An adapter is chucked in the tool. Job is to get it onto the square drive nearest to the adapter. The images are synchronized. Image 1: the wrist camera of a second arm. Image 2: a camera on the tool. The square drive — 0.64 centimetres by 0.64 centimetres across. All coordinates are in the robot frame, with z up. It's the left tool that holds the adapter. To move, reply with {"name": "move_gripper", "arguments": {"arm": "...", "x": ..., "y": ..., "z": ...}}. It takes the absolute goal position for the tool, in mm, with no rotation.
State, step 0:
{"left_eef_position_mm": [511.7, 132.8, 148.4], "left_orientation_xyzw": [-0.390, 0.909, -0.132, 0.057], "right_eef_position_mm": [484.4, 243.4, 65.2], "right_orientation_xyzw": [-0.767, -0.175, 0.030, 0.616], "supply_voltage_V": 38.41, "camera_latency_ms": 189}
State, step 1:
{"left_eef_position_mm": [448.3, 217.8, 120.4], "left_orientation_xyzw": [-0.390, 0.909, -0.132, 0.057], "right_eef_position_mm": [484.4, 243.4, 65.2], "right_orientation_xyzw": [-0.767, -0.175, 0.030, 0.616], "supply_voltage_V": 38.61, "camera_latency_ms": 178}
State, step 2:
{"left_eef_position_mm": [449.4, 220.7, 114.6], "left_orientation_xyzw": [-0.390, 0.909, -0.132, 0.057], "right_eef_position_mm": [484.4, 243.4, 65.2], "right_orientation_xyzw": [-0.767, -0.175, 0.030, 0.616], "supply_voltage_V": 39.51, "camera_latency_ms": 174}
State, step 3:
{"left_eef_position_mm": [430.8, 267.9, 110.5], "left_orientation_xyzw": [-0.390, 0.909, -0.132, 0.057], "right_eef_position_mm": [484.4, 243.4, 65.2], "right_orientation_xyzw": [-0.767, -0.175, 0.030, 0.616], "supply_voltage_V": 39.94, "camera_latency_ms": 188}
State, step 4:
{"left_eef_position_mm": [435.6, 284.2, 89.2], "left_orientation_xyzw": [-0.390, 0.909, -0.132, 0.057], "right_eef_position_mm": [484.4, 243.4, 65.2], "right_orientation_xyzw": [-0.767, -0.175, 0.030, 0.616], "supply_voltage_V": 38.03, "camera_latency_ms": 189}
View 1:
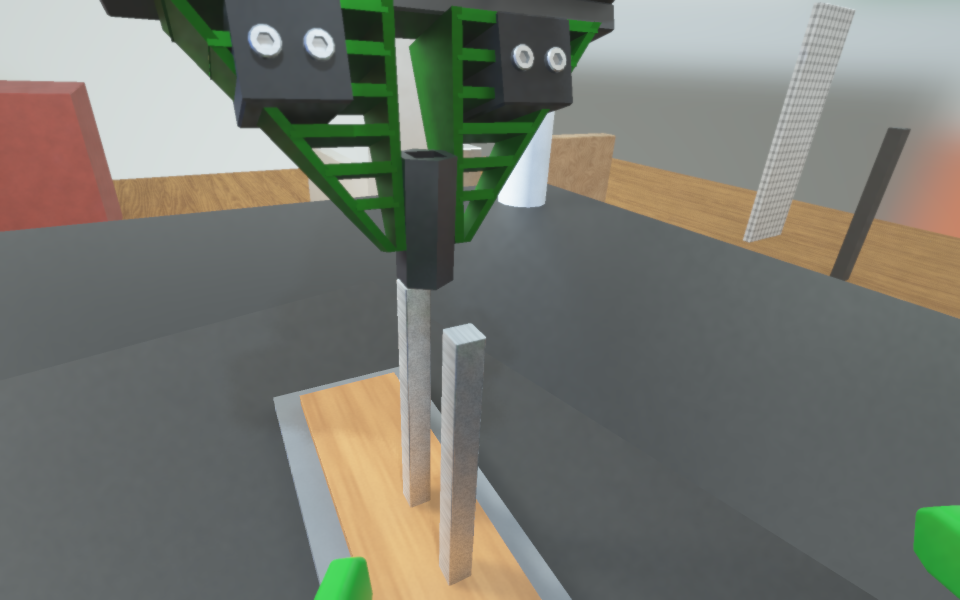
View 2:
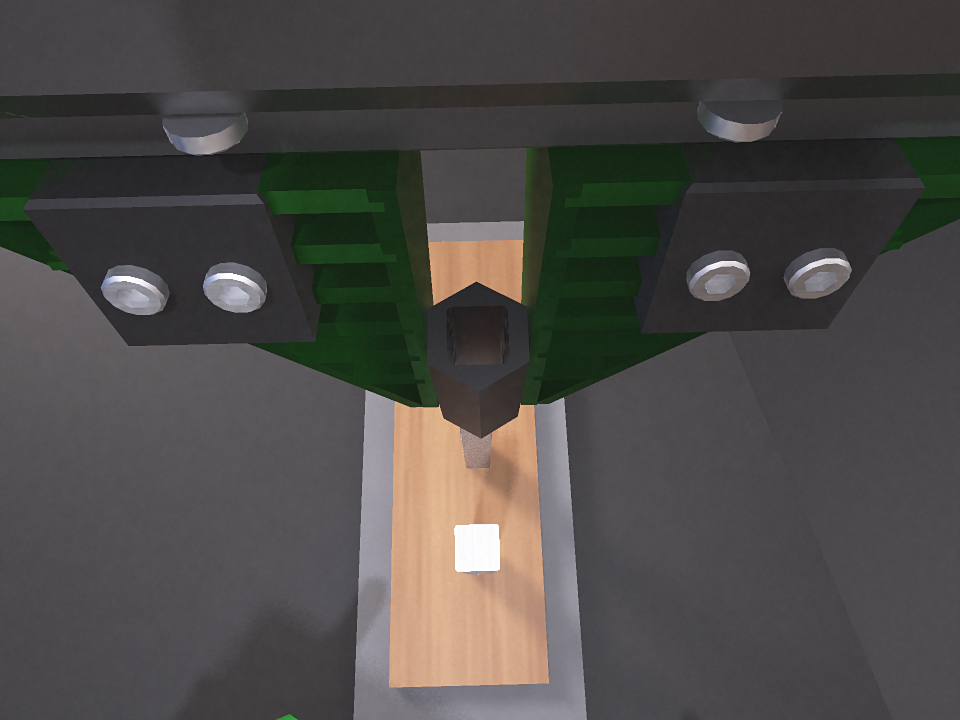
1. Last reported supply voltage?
38.03 V

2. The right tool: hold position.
{"name": "move_gripper", "arguments": {"arm": "right", "x": 484.4, "y": 243.4, "z": 65.2}}
